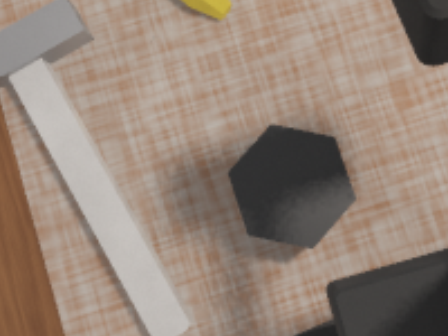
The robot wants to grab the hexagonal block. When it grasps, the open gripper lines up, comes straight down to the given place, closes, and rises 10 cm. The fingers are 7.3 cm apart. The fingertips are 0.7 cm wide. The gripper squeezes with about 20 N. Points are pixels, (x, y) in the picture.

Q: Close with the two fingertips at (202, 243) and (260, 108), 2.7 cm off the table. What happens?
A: A finger catches its edge, and pushes it aside.
